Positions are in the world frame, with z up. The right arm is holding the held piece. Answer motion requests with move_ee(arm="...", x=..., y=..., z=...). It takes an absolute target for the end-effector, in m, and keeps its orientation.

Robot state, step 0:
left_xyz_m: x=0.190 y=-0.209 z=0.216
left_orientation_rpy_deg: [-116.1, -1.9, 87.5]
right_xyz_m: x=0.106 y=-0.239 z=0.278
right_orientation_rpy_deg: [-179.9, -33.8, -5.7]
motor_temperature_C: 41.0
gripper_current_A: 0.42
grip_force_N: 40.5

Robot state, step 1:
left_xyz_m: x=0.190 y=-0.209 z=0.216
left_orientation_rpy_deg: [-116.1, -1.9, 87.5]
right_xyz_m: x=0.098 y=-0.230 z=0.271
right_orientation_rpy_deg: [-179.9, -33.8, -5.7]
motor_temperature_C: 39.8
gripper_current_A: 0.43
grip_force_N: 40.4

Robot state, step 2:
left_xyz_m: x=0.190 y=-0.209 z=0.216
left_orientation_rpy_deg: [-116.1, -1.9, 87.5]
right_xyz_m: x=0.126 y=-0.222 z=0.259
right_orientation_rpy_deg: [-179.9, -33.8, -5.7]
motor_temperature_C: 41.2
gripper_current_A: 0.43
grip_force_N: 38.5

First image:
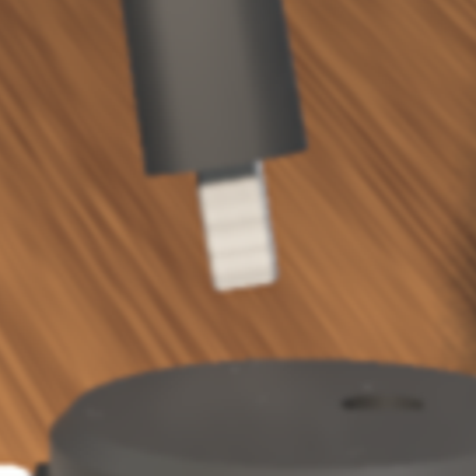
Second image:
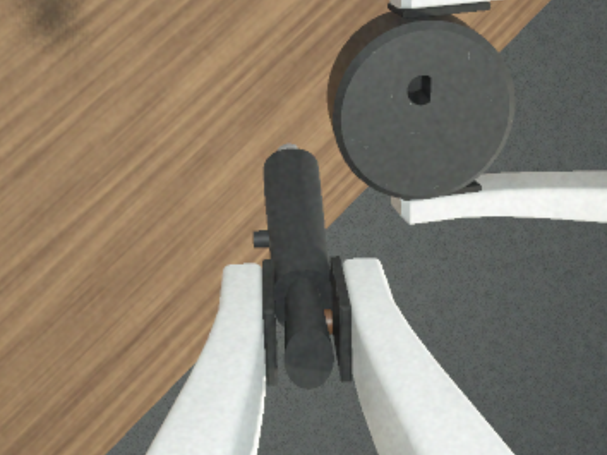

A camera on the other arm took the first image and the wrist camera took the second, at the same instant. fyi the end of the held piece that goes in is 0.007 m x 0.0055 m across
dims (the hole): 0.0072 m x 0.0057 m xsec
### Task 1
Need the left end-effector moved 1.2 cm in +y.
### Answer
move_ee(arm="left", x=0.190, y=-0.197, z=0.216)
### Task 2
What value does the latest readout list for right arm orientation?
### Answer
[-179.9, -33.8, -5.7]
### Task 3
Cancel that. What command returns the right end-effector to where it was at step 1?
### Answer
move_ee(arm="right", x=0.098, y=-0.230, z=0.271)
